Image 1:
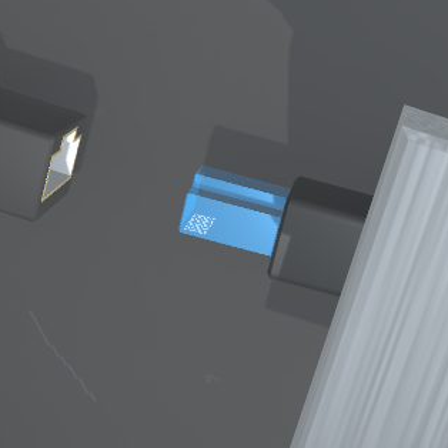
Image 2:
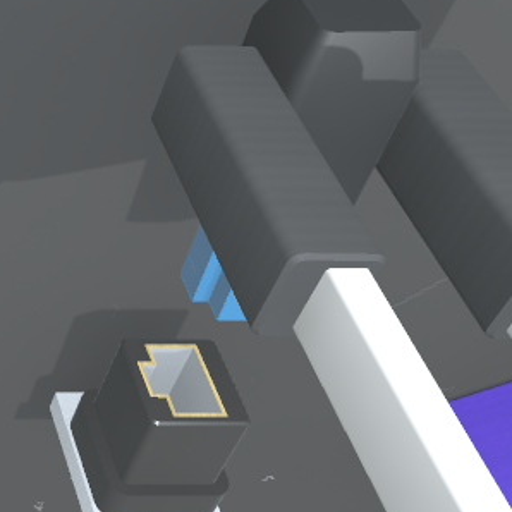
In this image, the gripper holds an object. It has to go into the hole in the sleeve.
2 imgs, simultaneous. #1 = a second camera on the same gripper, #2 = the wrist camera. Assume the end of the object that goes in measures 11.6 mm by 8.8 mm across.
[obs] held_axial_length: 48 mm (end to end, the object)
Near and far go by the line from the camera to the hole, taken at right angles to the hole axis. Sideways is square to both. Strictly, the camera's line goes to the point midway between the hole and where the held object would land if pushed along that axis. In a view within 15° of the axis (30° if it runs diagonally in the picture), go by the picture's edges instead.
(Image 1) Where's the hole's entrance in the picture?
[61, 167]

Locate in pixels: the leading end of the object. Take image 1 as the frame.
[190, 200]

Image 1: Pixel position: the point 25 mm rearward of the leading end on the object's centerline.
[341, 241]

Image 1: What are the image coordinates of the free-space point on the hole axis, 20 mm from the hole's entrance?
[183, 205]

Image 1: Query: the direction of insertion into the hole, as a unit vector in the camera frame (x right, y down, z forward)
[-0.95, -0.31, -0.07]

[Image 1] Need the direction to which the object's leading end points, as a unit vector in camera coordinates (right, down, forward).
[-0.96, -0.26, -0.07]

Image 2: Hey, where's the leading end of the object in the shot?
[225, 288]

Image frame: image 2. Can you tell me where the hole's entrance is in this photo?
[184, 379]

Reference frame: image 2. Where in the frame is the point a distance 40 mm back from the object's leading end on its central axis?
[326, 61]

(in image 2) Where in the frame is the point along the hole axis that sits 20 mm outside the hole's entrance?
[230, 292]

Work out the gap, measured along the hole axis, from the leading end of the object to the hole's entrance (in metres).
0.0209 m

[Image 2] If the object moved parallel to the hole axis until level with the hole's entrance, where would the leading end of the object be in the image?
[177, 379]

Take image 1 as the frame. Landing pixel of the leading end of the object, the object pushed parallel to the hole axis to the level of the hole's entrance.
[63, 160]

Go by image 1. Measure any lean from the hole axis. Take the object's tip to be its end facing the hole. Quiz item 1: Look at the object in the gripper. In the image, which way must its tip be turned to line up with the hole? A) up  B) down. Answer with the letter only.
A

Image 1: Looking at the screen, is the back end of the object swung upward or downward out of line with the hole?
upward

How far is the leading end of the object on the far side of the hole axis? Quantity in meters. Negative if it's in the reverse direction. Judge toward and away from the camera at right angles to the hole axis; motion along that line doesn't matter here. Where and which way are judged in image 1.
-0.0004

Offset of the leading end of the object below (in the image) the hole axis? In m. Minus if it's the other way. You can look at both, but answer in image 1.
-0.0010

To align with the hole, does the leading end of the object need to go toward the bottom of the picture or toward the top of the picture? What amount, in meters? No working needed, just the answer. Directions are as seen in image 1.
Down, 0.0010 m
